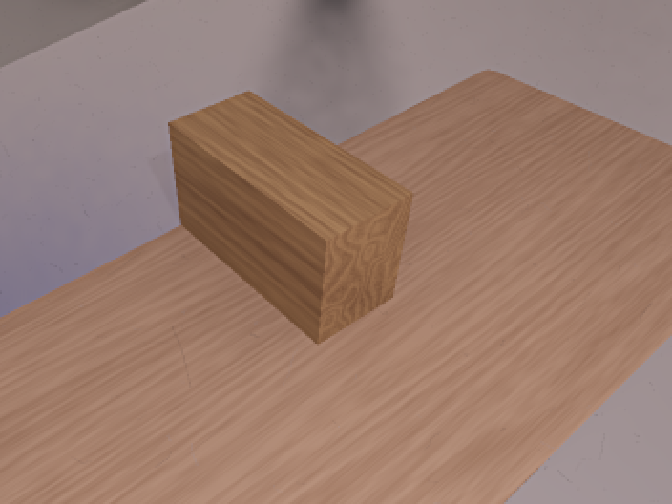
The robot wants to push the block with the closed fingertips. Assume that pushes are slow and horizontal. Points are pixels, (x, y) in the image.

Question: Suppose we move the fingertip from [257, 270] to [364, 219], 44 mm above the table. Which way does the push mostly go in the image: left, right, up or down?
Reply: right

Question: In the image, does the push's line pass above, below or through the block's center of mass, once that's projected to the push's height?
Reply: Below it

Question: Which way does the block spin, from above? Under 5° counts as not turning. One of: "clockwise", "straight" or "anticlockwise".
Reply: anticlockwise
